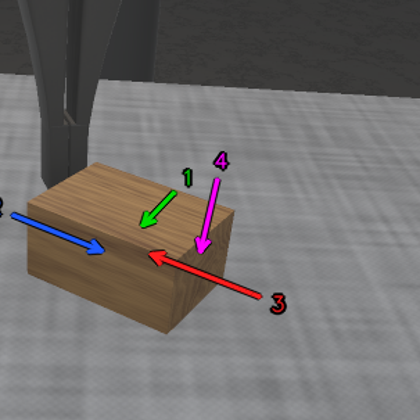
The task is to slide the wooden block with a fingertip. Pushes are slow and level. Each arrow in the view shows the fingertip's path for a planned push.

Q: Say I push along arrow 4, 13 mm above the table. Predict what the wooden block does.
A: It slides, and turns clockwise by about 30° (seen from above).
